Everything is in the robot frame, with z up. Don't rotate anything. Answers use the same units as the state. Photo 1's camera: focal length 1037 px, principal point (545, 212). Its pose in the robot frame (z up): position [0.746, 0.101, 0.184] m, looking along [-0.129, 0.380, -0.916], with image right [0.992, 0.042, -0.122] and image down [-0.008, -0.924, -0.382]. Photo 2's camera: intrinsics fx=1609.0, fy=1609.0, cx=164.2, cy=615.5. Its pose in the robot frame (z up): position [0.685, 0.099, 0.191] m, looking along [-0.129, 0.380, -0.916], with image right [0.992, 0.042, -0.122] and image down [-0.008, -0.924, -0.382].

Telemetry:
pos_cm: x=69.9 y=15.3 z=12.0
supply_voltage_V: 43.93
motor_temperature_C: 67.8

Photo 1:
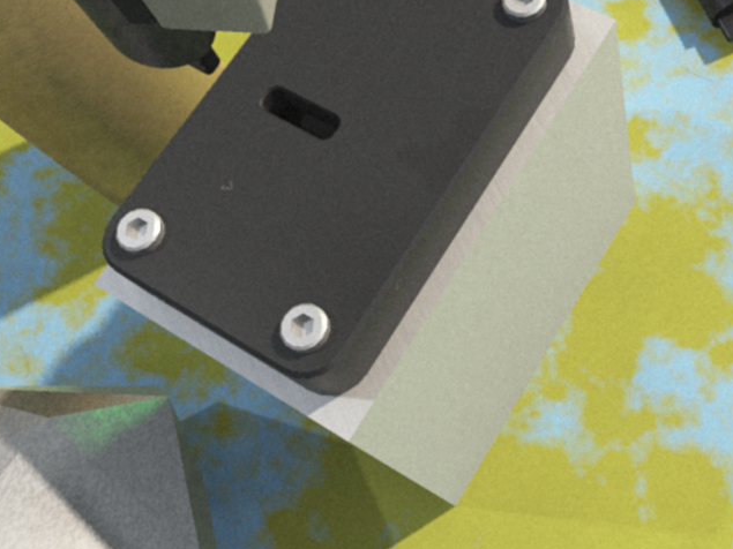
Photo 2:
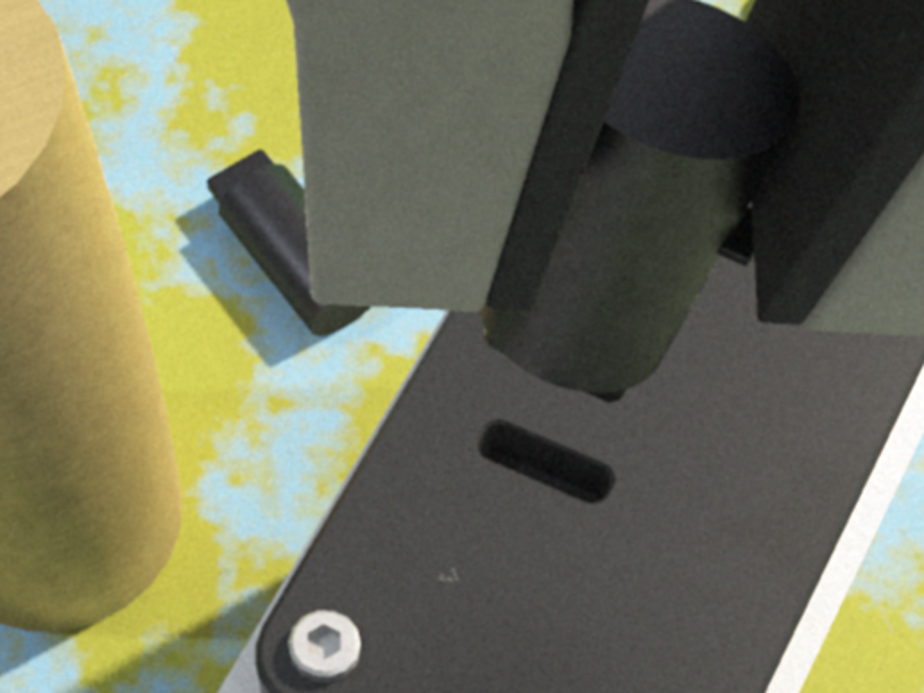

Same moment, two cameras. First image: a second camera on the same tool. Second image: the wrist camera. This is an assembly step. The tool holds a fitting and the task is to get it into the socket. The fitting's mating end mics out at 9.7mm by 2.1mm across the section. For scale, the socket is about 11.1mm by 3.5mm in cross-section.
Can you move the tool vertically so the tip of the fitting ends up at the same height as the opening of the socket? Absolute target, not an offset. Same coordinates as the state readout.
x=69.9 y=15.3 z=9.3
